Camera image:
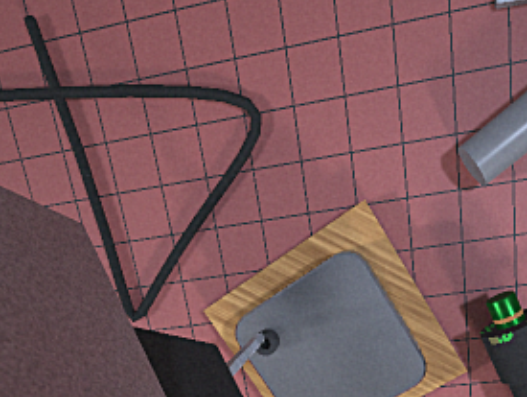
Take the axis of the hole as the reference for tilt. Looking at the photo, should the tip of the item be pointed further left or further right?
It should be pointed further right.

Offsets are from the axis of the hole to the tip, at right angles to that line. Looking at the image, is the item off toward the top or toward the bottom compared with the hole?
It's off toward the top of the image.

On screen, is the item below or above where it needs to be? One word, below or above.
above

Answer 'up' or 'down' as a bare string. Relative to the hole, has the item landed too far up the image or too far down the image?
up

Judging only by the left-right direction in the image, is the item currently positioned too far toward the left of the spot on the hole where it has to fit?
Yes
